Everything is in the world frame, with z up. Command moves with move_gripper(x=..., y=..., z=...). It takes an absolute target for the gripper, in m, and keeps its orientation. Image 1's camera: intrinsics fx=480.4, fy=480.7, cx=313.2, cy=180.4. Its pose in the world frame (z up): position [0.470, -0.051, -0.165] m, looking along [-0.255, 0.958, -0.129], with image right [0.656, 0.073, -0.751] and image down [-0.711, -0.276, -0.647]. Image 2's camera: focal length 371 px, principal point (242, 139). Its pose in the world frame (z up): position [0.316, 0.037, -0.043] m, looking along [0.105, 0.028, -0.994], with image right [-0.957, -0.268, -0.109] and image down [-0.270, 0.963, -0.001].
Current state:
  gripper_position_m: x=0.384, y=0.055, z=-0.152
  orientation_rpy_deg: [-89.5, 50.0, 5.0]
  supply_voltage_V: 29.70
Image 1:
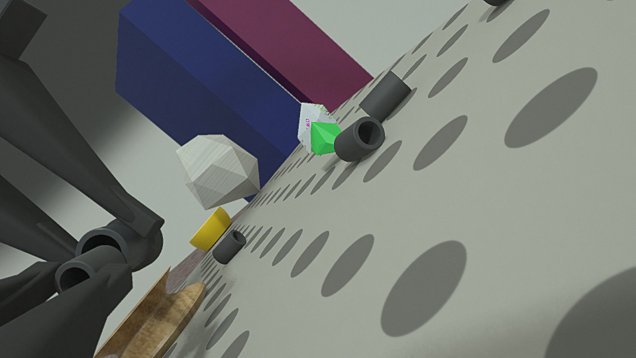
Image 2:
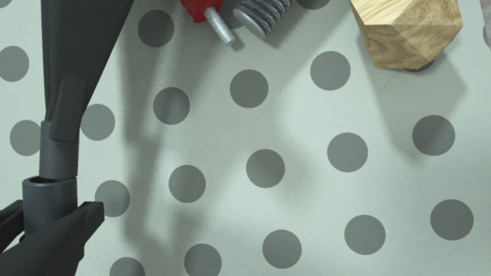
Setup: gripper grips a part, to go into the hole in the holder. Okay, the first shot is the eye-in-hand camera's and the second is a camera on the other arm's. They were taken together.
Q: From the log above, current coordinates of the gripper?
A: x=0.384, y=0.055, z=-0.152
